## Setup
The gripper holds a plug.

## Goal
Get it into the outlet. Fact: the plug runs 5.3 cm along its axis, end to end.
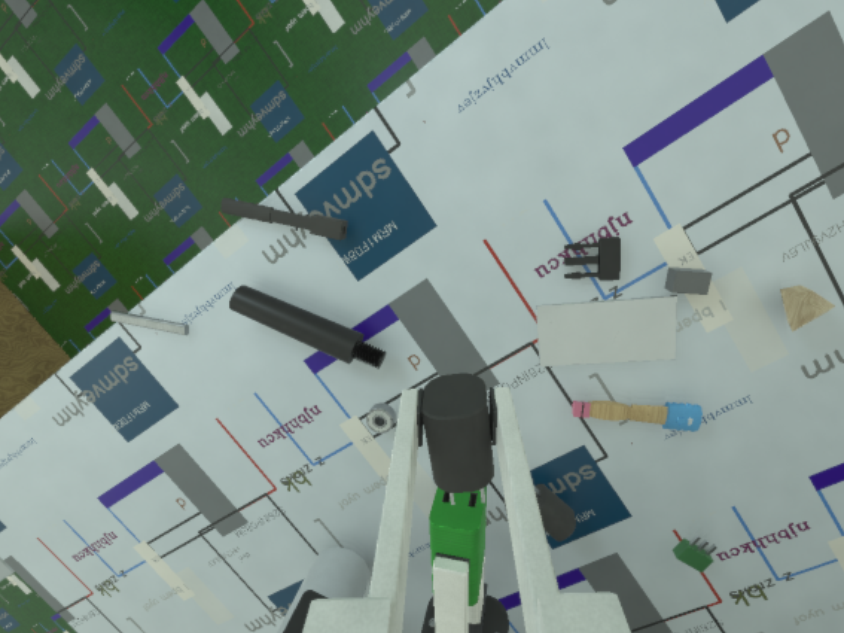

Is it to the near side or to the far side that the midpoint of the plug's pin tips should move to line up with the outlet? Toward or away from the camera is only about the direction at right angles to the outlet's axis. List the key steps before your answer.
Tip at (468, 498), outlet at (459, 497)
Gap along the axis ≈ 20.2 mm
Pushed straight in, it lands at (467, 530)
Its miss has a component of 33.1 px to the near side
Scale that way ≈ 1.92 px/mm
Offset = 33.1 / 1.92 = 17.2 mm
=> far side
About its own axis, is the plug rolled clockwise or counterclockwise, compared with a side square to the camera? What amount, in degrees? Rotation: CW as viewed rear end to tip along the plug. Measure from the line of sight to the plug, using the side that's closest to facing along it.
clockwise, 5°
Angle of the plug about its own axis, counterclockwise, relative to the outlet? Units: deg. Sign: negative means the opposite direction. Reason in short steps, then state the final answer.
Across its tip, its midline runs from (451, 499) to (485, 496)
Matched to the outlet, that would run from (451, 496) to (484, 499)
So it's rolled about 11° counterclockwise
=> 11
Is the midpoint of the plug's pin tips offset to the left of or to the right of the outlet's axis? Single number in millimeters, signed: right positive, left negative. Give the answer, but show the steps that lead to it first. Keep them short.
Tip at (468, 498), outlet at (459, 497)
Gap along the axis ≈ 20.2 mm
Pushed straight in, it lands at (467, 530)
Its miss has a component of 8.0 px right
Scale that way ≈ 2.17 px/mm
Offset = 8.0 / 2.17 = 3.7 mm
=> 3.7
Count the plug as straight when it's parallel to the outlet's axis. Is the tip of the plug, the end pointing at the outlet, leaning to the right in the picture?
Yes
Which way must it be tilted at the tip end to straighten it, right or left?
left
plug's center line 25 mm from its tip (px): (461, 451)
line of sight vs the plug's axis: 42°
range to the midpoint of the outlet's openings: 21.3 cm
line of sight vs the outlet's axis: 40°
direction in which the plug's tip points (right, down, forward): [0.12, 0.92, 0.38]
